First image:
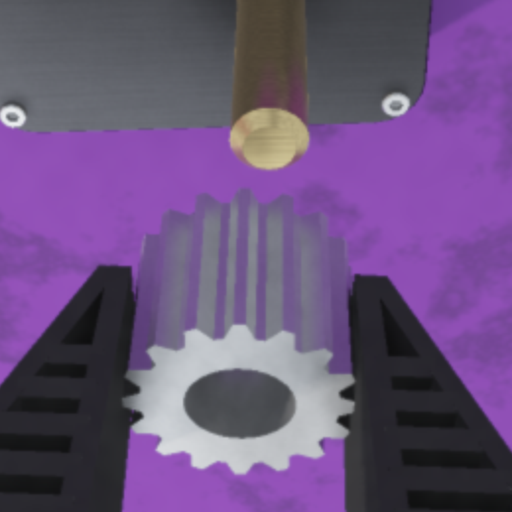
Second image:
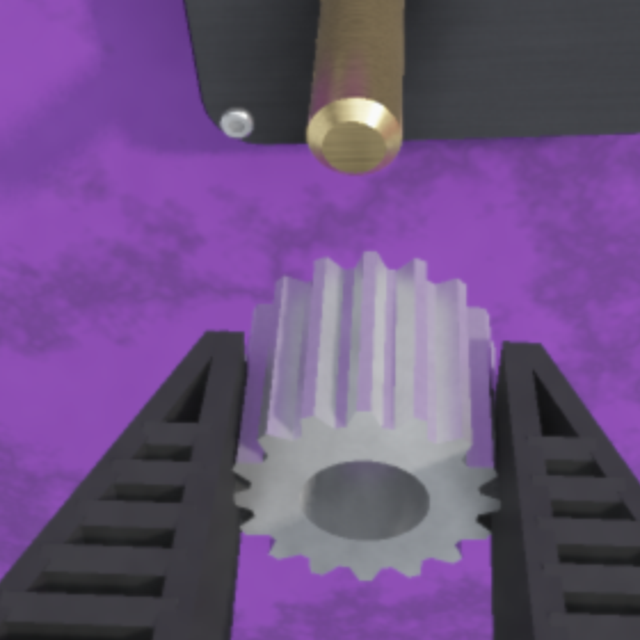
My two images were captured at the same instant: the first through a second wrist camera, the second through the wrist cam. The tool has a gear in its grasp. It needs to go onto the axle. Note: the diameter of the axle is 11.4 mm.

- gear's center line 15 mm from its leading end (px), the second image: (366, 453)
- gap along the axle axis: 29 mm
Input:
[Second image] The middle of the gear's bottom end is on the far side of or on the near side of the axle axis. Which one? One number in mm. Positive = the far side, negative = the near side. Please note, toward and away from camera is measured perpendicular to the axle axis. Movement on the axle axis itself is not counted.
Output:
4
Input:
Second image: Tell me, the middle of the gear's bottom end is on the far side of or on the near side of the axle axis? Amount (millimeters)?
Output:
4 mm to the far side
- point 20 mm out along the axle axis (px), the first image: (267, 245)
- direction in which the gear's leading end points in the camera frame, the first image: [0.03, -0.71, 0.70]
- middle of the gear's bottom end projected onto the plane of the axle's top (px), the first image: (249, 124)
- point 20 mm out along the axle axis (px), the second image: (347, 259)
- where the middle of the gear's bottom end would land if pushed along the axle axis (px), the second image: (377, 176)
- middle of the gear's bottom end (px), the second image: (370, 344)
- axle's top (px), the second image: (353, 147)
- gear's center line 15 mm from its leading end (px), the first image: (241, 363)
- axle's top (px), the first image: (269, 148)
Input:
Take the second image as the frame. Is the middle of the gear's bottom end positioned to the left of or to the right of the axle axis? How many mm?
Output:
3 mm right
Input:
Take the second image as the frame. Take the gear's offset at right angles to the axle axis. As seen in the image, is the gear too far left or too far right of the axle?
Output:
Too far right
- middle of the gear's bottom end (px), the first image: (244, 268)
